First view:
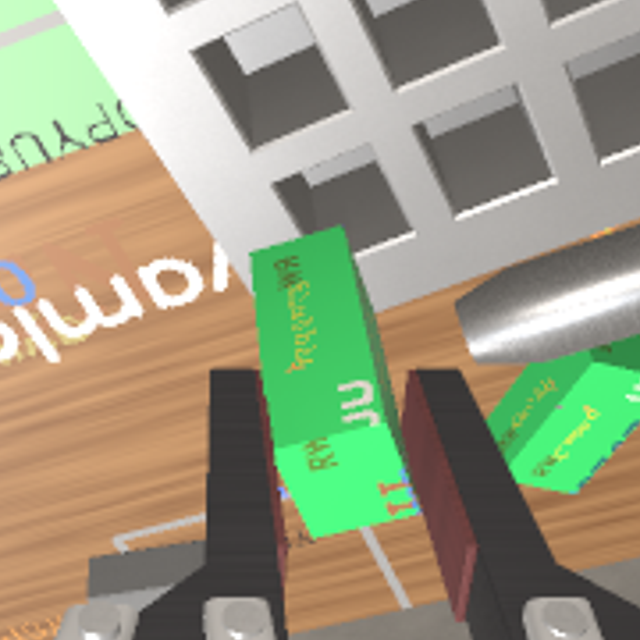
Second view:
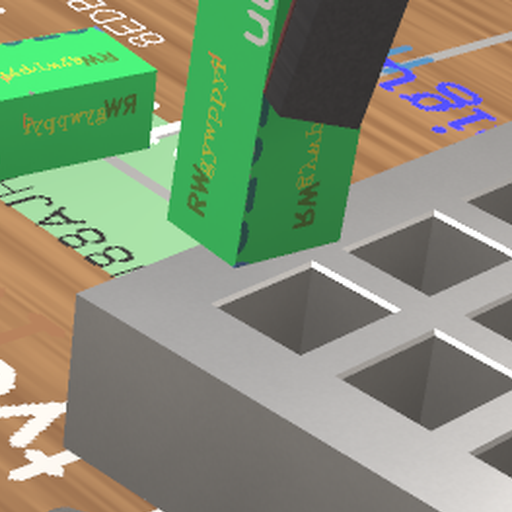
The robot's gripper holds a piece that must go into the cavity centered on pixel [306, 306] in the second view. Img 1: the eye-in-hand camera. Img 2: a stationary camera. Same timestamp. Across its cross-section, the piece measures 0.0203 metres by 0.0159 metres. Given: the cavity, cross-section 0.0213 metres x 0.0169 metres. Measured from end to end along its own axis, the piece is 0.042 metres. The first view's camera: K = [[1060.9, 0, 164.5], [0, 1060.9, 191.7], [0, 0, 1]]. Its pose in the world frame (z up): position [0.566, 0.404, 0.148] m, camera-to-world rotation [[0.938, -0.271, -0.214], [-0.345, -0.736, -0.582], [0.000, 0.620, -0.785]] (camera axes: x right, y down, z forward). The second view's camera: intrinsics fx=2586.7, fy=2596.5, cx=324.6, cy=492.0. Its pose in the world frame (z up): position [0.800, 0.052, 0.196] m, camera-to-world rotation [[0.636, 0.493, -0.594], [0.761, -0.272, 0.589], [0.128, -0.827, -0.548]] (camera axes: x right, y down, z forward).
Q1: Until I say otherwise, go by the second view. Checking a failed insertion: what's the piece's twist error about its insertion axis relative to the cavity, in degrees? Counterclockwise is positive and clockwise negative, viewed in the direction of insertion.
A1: -7°

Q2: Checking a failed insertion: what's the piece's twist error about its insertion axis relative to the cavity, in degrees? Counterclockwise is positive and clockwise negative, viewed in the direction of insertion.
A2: -7°

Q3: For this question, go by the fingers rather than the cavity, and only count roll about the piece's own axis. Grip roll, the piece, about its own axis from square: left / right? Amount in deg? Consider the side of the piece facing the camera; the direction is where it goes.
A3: 21° right

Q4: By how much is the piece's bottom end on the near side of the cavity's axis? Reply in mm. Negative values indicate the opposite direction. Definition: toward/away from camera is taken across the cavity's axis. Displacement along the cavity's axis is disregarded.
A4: -2.6

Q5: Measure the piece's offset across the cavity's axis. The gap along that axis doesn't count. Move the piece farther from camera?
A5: No

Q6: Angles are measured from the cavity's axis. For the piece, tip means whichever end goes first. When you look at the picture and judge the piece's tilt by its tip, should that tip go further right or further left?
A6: The tip should go further right.

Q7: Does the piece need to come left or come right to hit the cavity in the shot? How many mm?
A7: Right, 9.3 mm
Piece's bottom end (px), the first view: (313, 282)
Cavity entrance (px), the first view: (345, 209)
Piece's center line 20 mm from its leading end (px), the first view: (328, 368)
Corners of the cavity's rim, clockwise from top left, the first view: (274, 185), (368, 146), (413, 233), (324, 267)
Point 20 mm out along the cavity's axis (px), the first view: (362, 290)
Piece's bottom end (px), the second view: (253, 230)
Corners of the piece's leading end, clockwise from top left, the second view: (166, 219), (271, 194), (339, 241), (234, 268)
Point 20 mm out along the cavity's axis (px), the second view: (323, 186)
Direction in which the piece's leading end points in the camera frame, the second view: [-0.16, 0.83, 0.54]
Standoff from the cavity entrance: 10.0 mm
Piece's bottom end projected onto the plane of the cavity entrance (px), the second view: (245, 289)
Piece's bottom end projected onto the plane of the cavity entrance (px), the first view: (307, 243)

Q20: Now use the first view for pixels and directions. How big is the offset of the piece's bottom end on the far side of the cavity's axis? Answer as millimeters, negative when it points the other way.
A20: 6.0
